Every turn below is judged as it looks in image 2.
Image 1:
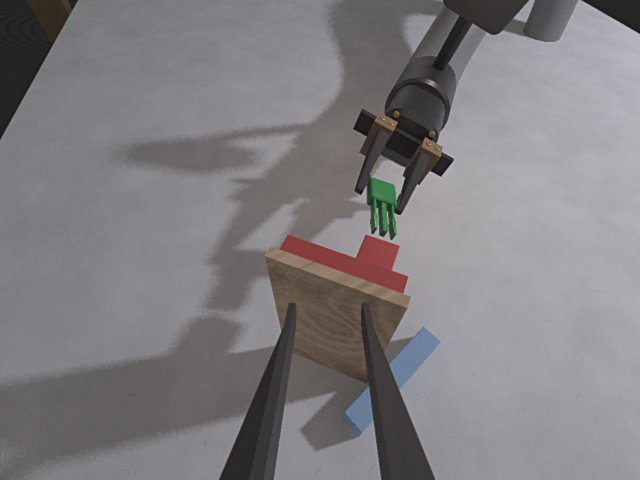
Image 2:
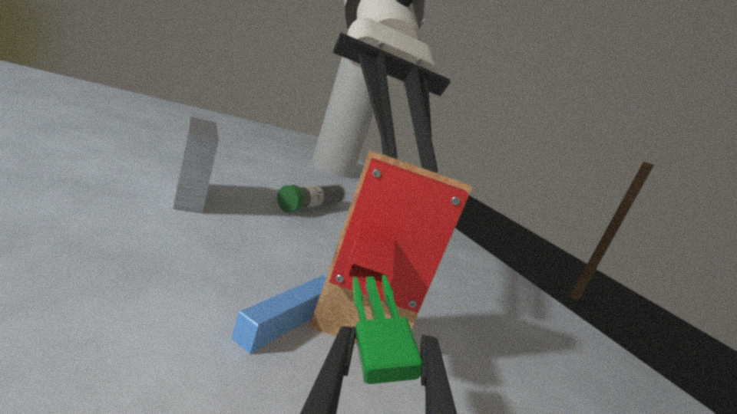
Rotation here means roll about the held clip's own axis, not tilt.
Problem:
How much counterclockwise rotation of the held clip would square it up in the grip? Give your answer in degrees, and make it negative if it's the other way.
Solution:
+1

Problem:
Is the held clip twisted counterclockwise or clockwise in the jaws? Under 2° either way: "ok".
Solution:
ok
